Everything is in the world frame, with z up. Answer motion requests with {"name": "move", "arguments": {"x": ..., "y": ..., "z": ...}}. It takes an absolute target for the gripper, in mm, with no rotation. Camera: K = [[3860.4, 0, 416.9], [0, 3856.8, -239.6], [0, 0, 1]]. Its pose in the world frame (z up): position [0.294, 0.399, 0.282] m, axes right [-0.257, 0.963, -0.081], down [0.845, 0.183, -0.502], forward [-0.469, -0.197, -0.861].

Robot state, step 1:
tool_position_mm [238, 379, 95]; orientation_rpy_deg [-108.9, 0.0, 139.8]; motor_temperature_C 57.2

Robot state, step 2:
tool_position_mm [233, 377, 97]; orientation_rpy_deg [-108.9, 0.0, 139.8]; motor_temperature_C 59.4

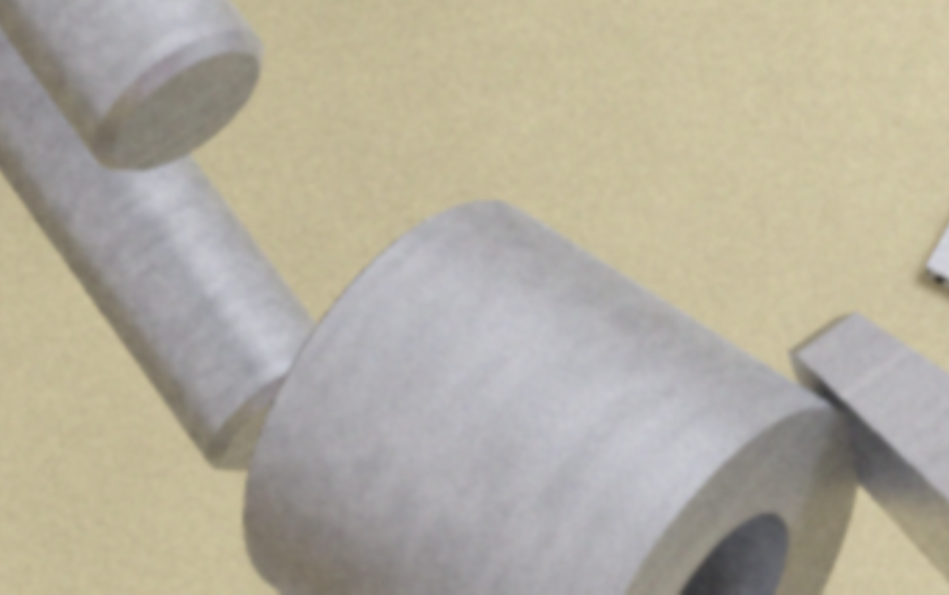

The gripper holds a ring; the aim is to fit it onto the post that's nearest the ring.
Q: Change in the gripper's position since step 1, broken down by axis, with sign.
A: [-5, -2, 2]
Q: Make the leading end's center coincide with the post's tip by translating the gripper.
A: {"name": "move", "arguments": {"x": 221, "y": 362, "z": 98}}
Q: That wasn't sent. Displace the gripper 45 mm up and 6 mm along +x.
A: {"name": "move", "arguments": {"x": 239, "y": 377, "z": 142}}
